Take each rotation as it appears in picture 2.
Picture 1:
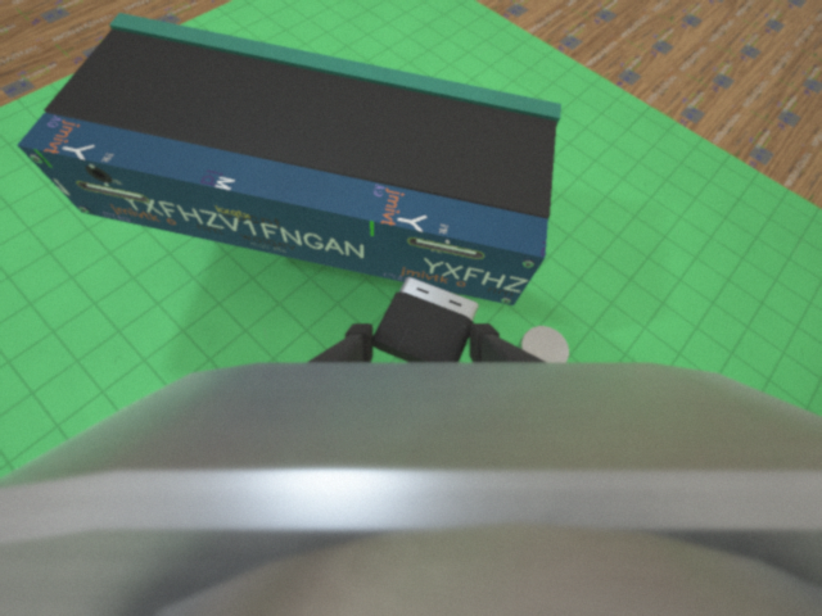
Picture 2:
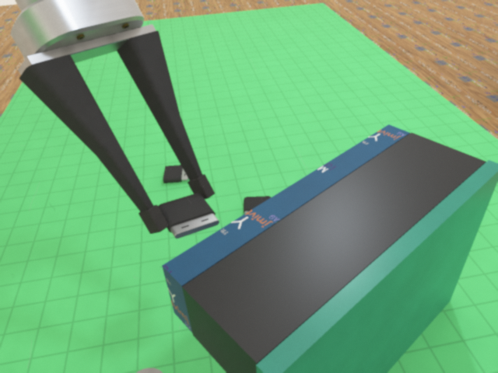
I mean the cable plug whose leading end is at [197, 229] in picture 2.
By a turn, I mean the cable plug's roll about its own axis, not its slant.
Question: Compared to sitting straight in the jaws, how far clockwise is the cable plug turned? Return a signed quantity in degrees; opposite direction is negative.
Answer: 0
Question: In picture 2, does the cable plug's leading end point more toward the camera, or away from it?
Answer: toward
